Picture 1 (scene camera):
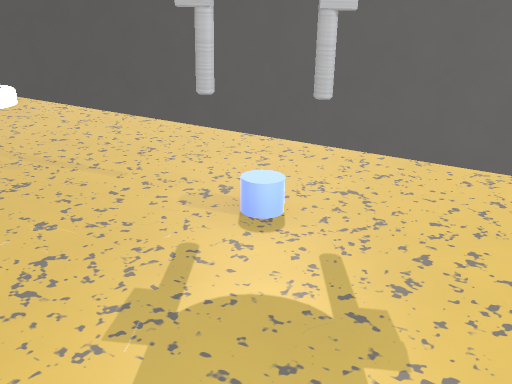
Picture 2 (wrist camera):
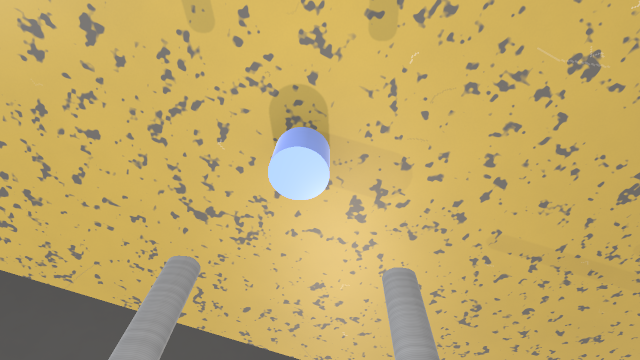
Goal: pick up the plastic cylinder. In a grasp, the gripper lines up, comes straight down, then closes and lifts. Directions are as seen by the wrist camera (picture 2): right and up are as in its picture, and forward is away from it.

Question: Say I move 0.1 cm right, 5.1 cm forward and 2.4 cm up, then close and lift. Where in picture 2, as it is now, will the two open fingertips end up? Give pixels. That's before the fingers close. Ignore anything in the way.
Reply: (239, 192) and (364, 198)

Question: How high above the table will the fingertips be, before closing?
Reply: 1.9 cm

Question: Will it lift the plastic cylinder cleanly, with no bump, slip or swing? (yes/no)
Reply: no

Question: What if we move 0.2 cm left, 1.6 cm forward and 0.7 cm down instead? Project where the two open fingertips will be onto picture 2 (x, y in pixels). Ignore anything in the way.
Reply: (210, 270) and (368, 279)

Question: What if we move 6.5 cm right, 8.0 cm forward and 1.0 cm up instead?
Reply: (356, 214) and (463, 219)

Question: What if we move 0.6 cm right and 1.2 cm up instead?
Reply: (217, 230) and (397, 240)

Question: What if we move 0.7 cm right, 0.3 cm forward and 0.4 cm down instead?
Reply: (223, 273) and (398, 282)
